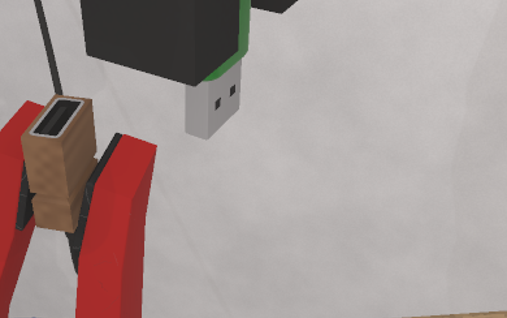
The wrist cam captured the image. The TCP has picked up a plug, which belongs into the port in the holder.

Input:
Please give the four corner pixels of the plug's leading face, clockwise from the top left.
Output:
(184, 133), (218, 102), (239, 109), (207, 141)
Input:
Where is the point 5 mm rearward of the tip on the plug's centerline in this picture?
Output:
(213, 97)
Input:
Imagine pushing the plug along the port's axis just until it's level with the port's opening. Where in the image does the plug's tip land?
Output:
(212, 140)
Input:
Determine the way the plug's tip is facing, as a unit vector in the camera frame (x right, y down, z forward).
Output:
[-0.02, 0.85, 0.53]
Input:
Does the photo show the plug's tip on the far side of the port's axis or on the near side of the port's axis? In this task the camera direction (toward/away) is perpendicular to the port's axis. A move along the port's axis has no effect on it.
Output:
Near side
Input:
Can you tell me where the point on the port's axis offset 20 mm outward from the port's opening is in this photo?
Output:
(44, 20)
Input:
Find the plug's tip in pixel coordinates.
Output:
(213, 121)
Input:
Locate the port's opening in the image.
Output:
(57, 116)
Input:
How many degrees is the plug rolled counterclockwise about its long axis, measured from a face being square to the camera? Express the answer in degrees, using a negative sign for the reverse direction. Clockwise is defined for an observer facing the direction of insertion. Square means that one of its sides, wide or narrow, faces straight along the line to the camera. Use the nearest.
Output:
-29
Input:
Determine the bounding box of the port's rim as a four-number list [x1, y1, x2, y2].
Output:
[32, 99, 81, 136]
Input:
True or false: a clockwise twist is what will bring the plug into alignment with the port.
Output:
False
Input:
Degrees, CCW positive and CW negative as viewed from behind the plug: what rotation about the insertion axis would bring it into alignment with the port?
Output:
19°
